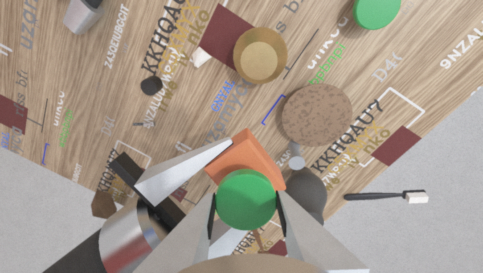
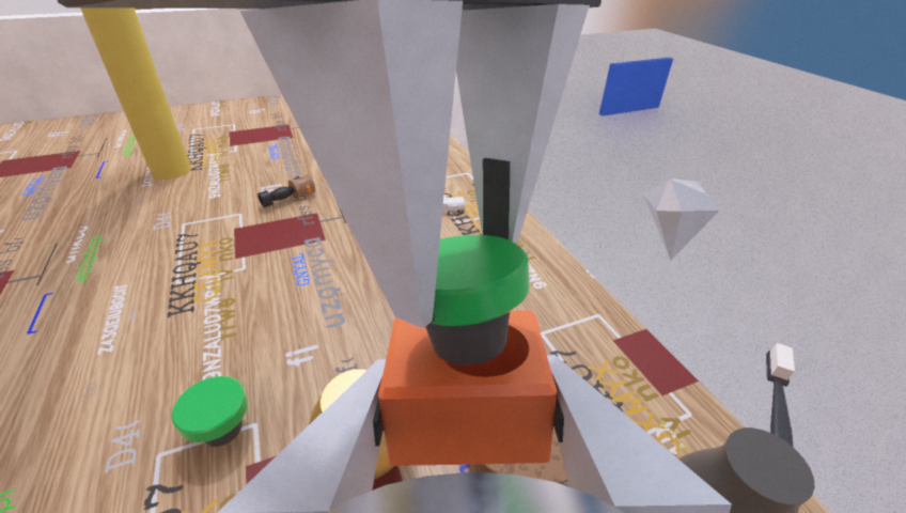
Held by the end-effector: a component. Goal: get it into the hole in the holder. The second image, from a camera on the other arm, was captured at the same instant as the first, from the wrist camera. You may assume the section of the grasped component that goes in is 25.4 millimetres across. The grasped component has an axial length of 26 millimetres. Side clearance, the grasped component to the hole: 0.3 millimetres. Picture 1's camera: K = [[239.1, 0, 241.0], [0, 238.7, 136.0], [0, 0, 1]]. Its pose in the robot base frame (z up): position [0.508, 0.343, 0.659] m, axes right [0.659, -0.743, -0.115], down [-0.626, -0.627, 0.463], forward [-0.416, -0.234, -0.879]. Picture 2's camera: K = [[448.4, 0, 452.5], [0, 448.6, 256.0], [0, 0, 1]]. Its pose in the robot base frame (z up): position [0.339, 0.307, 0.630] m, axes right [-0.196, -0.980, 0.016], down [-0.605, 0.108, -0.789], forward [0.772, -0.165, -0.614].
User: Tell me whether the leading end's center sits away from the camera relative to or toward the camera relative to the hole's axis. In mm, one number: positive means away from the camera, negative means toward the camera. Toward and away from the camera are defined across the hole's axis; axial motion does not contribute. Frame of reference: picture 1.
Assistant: -3.2
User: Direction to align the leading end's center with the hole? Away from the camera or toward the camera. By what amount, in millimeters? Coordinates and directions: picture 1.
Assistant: away, 3.2 mm
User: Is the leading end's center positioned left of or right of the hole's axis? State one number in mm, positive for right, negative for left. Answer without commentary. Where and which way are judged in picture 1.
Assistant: -2.7
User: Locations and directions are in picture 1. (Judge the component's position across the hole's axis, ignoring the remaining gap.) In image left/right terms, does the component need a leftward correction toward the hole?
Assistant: No
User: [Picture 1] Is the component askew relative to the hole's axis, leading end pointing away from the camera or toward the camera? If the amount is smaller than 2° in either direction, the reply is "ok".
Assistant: away
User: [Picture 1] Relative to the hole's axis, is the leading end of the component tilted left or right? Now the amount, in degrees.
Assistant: 0°
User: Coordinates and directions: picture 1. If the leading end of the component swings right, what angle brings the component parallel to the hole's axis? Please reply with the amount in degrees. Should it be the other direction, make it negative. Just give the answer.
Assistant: 0
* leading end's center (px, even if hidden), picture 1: (245, 184)
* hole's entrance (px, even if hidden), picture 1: (249, 186)
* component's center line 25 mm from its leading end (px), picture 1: (245, 202)
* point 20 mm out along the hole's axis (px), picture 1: (250, 203)
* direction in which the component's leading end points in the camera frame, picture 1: [0.00, -0.23, 0.97]
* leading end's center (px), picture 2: (469, 342)
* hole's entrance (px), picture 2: (483, 345)
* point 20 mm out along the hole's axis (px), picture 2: (483, 286)
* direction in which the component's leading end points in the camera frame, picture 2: [0.11, 0.91, 0.40]
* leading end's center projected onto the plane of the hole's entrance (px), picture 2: (469, 347)
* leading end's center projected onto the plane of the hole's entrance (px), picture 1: (245, 182)
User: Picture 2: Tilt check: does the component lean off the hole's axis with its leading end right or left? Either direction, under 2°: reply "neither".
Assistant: right
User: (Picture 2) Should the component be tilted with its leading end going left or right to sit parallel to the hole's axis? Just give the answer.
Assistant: left
